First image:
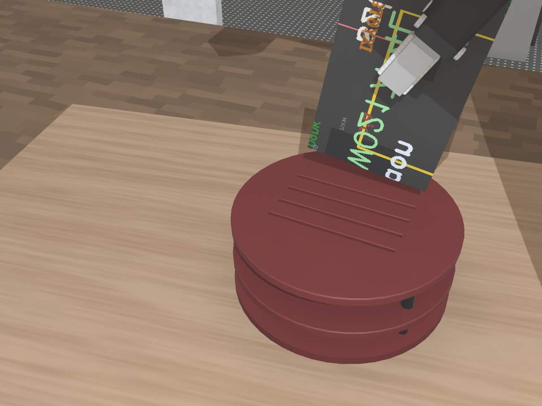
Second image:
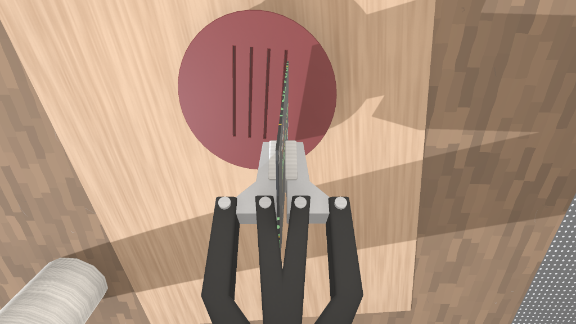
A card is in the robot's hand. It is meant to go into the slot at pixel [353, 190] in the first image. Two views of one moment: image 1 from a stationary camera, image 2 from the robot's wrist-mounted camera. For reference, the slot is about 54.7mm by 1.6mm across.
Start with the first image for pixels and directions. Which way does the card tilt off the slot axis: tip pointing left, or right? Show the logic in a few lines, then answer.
Tip at [365, 168]
50 mm back along its center line: [400, 66]
If it were straight, that would be at [377, 60]
The difference has a component of 23.4 px right
At about 2.7 px/mm, that's 23.4 / 2.7 = 8.7 mm
Its rear end leans asin(8.7 / 50) = 10° that way, so its tip points left
Answer: Left
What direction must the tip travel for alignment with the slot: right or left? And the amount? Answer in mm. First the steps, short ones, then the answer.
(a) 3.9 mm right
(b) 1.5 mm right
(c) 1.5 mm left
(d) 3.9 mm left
Tip at [365, 168], slot at [353, 190]
Gap along the axis ≈ 10.8 mm
Pushed straight in, it lands at [363, 188]
Its miss has a component of 8.8 px right
Scale that way ≈ 2.28 px/mm
Offset = 8.8 / 2.28 = 3.9 mm
Answer: d
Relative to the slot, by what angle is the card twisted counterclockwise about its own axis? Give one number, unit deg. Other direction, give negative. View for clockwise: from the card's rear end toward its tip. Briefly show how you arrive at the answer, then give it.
Across its tip, its midline runs from [310, 148] to [422, 190]
Matched to the slot, that would run from [312, 146] to [421, 192]
So it's rolled about 4° counterclockwise
Answer: 4
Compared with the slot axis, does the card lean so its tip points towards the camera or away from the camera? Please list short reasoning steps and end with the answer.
If it were straight, the card would be seen about 55° from end-on
It's seen about 53° from end-on
Its rear end leans 55 - 53 = 2° towards the camera, so its tip points away from the camera
Answer: Away
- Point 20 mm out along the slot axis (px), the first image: [357, 153]
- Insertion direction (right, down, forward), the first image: [0.01, 0.78, 0.62]
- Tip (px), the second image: [287, 108]
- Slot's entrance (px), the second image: [283, 98]
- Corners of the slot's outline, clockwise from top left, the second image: [284, 51], [287, 51], [281, 139], [278, 138]
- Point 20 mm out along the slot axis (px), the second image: [281, 106]
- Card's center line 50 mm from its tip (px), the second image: [283, 156]
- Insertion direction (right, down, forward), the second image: [0.02, -0.43, 0.90]
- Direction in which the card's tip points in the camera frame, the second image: [0.04, -0.58, 0.81]
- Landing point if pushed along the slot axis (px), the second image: [287, 103]
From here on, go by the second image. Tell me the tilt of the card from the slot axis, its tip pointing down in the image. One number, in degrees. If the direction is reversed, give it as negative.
-10
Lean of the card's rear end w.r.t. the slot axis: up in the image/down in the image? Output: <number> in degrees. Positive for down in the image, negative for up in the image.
10
